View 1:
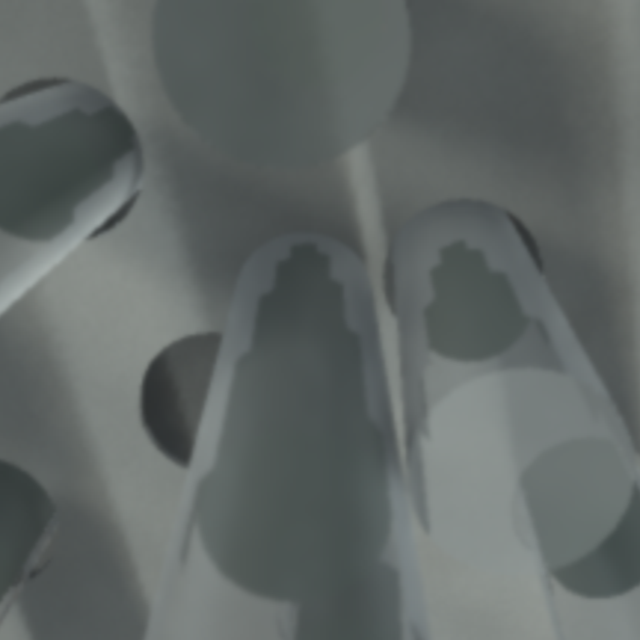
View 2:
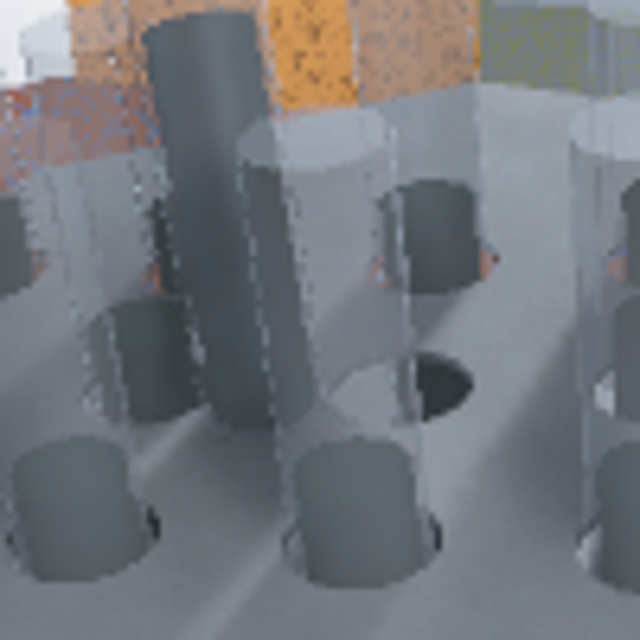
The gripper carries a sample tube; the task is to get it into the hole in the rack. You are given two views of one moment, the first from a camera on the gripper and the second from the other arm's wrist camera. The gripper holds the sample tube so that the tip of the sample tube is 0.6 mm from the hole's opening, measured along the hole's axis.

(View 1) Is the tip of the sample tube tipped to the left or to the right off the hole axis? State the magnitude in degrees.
left, 3°
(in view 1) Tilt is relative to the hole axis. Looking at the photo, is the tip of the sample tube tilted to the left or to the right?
To the left.
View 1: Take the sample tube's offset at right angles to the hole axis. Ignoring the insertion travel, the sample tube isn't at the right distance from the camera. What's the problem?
It's too close to the camera.
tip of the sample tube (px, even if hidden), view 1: (304, 297)
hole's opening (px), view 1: (214, 405)
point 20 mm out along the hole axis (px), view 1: (193, 462)
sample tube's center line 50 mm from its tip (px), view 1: (298, 443)
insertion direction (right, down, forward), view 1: [0.00, -0.29, 0.96]
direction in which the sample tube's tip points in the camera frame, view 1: [-0.05, -0.30, 0.95]
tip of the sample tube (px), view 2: (266, 412)
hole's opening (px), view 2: (400, 387)
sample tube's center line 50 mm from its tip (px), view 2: (215, 126)
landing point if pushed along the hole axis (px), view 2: (266, 415)
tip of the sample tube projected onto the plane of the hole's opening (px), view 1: (304, 295)
